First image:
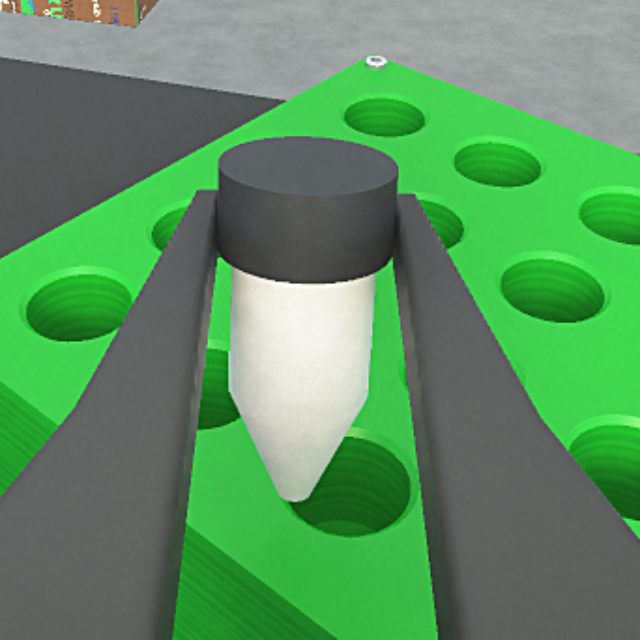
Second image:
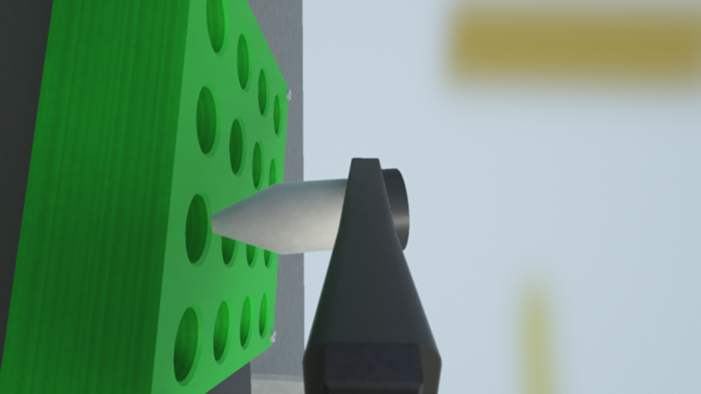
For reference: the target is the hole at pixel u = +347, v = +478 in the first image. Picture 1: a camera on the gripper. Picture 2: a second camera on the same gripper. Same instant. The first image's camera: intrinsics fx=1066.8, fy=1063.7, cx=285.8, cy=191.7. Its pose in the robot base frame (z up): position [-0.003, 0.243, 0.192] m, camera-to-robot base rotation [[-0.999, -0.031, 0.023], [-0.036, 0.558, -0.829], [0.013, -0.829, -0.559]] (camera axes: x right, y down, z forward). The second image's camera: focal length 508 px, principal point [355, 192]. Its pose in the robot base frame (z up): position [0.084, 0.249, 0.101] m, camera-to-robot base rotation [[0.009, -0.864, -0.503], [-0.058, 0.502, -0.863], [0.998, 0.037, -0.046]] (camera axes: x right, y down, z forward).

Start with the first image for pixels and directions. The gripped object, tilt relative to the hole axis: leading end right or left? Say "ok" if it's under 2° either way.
ok

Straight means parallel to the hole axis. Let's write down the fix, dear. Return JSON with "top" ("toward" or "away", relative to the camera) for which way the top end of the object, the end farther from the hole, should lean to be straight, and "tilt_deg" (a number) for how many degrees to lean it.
{"top": "toward", "tilt_deg": 13}

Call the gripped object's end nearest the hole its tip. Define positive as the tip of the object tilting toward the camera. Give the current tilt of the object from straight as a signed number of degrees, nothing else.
13

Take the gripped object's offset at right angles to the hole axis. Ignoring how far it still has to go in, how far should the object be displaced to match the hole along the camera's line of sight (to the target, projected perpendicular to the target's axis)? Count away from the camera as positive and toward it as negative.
+10.9 mm

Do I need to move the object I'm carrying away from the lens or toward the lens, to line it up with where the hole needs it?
I need to move it away from the lens.

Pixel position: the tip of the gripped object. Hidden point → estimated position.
[294, 491]

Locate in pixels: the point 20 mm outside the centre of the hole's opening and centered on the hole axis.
[352, 399]

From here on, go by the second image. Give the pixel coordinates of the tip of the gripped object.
[212, 223]

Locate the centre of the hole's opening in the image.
[200, 228]

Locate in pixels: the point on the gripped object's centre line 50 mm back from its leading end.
[373, 211]

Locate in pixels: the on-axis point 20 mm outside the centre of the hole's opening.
[259, 231]

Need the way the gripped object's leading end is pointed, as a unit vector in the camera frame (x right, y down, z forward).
[-0.98, 0.07, -0.16]

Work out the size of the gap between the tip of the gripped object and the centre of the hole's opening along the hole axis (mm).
8.7 mm

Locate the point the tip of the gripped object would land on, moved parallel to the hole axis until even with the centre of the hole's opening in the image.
[184, 222]

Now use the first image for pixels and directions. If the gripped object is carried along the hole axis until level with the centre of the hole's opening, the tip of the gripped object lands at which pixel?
[293, 525]
